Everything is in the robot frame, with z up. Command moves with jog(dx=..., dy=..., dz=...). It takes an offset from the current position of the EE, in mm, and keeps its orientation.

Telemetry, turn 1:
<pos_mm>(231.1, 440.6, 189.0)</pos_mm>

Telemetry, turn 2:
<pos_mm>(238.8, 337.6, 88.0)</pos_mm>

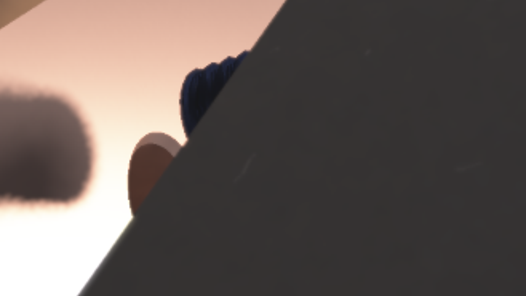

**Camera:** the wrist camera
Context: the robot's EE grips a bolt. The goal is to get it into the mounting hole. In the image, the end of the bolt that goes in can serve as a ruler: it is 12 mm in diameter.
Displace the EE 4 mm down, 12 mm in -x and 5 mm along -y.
jog(dx=-12.0, dy=-5.0, dz=-4.0)
